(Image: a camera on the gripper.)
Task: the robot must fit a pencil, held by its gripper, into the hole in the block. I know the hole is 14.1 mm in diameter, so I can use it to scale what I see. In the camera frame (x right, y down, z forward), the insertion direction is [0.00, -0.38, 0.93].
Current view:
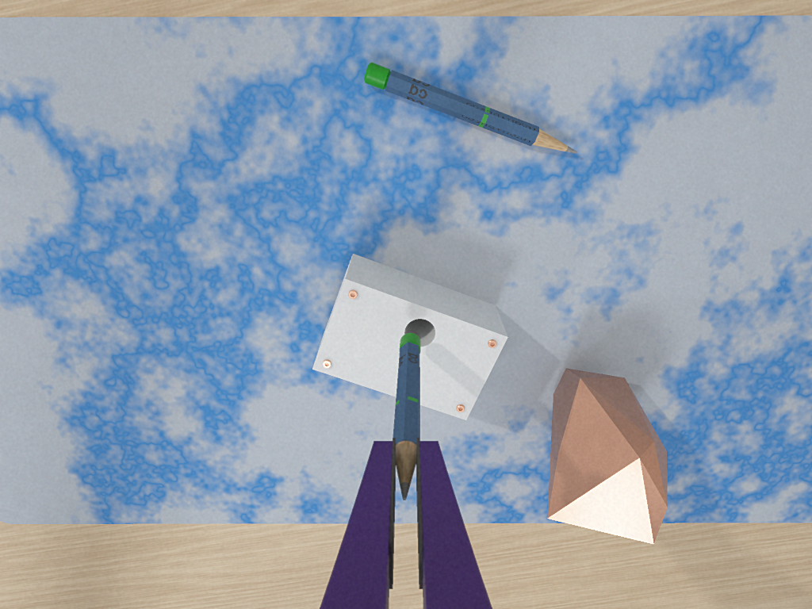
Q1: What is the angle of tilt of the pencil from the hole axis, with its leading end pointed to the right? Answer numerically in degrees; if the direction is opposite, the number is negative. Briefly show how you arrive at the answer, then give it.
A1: Leading end at [410, 341]
50 mm back along its center line: [408, 399]
If it were straight, that would be at [411, 403]
The difference has a component of 3.0 px to the left
At about 2.84 px/mm, that's 3.0 / 2.84 = 1.1 mm
Its tail end leans asin(1.1 / 50) = 1° that way, so its leading end points to the right
Final answer: 1
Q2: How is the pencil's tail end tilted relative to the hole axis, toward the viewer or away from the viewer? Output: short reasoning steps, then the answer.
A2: If it were straight, the pencil would be seen about 26° from end-on
It's seen about 24° from end-on
Its tail end leans 26 - 24 = 2° toward the viewer, so its leading end points away from the viewer
Final answer: toward
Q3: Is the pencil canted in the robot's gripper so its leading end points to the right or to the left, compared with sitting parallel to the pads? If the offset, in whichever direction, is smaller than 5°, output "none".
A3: none
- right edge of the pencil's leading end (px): [418, 341]
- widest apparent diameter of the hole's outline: 31 px
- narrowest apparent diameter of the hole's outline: 28 px
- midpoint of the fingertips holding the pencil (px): [405, 457]
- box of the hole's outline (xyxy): [404, 318, 435, 346]
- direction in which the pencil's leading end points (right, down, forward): [0.02, -0.35, 0.94]
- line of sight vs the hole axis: 25°
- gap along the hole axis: 11.4 mm
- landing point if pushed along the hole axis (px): [410, 330]
